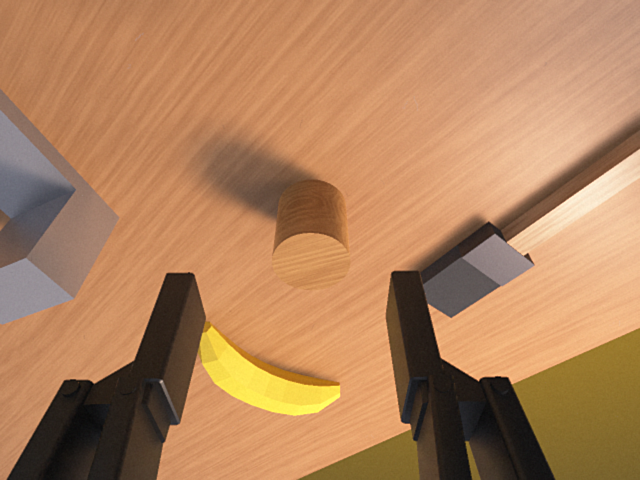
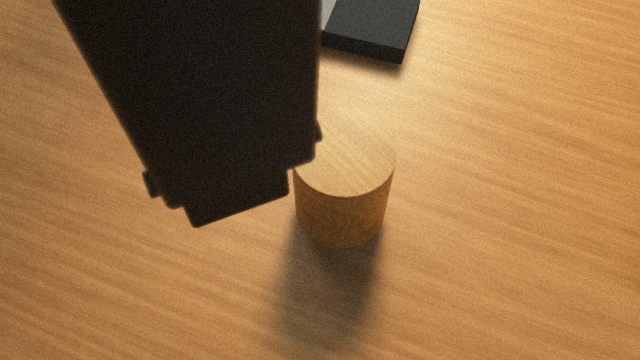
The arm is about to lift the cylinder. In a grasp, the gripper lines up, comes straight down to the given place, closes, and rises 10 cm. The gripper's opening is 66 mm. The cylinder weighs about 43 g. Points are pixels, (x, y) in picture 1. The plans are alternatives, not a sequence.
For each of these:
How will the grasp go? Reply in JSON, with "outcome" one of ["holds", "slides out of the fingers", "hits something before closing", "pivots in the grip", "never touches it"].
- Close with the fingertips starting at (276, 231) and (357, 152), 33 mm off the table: {"outcome": "hits something before closing"}
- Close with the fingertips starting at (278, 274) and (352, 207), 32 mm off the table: {"outcome": "holds"}
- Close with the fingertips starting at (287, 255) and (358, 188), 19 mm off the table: {"outcome": "holds"}
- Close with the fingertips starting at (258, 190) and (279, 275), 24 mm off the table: {"outcome": "slides out of the fingers"}
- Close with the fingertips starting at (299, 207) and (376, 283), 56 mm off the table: {"outcome": "never touches it"}
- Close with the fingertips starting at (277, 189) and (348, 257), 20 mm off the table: {"outcome": "holds"}
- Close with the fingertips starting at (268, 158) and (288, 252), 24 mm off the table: {"outcome": "hits something before closing"}
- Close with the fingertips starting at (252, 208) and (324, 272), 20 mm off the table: {"outcome": "holds"}
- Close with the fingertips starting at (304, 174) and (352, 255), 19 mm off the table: {"outcome": "holds"}
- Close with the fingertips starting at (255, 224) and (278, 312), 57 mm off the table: {"outcome": "never touches it"}
